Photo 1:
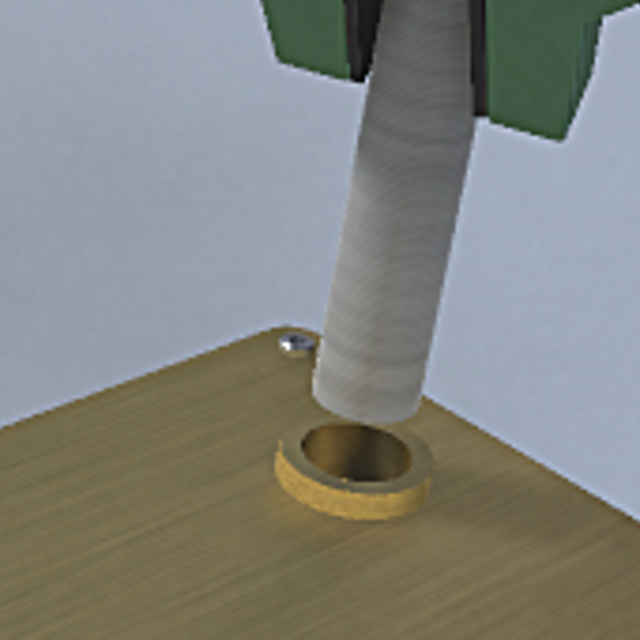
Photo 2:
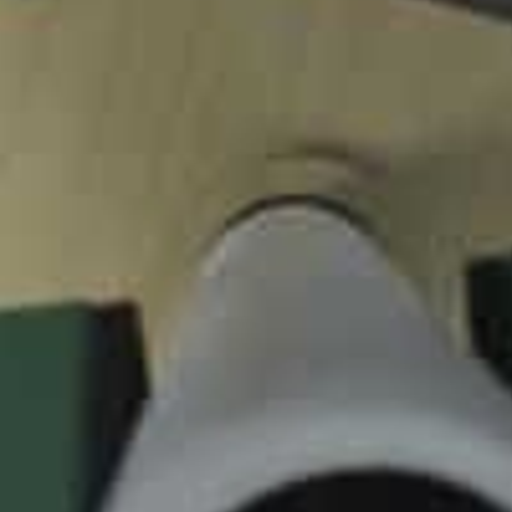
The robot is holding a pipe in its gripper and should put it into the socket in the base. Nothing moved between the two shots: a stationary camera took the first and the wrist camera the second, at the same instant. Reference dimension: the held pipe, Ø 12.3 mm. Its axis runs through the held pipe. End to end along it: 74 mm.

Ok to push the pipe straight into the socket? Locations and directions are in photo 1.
Yes. It's lined up and straight, so guide it straight in.
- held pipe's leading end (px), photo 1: [365, 395]
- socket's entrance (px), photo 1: [357, 452]
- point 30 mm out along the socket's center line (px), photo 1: [401, 217]
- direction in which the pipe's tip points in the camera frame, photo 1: [-0.20, 0.89, 0.41]
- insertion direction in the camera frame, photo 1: [-0.19, 0.89, 0.41]
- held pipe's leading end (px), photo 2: [294, 305]
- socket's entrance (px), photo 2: [296, 291]
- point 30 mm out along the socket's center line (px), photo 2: [304, 352]
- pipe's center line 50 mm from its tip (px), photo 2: [323, 465]
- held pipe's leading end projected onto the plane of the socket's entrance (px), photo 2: [292, 293]
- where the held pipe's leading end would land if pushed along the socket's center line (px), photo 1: [355, 451]
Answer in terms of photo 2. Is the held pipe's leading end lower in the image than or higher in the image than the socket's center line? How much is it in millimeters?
lower, 0.1 mm
